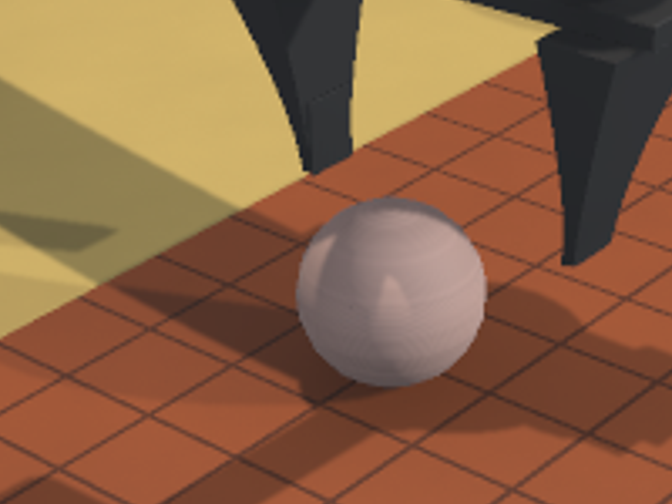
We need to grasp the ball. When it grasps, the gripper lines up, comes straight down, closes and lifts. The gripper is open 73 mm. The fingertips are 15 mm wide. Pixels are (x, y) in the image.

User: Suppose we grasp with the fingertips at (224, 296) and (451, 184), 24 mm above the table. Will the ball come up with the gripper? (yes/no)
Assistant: no
